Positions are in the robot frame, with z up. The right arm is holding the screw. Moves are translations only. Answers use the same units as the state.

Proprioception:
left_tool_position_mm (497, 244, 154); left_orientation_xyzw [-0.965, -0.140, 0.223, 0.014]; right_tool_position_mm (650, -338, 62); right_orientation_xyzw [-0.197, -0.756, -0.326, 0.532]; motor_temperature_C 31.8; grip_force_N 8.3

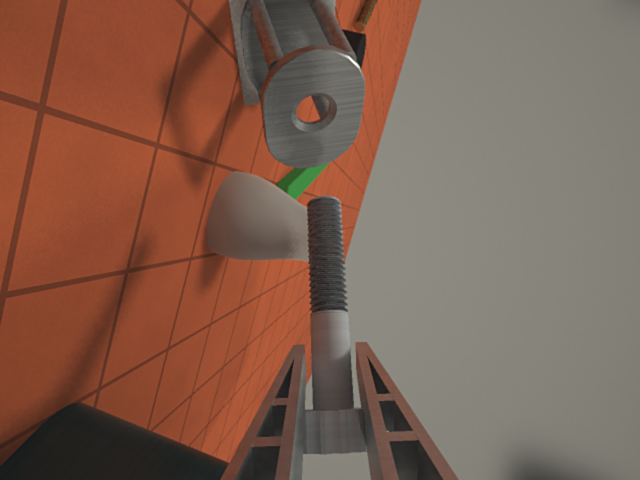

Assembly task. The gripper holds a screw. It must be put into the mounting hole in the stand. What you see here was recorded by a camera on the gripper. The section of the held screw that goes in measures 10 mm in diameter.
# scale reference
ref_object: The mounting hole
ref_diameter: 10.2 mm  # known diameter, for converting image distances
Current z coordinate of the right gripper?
62 mm
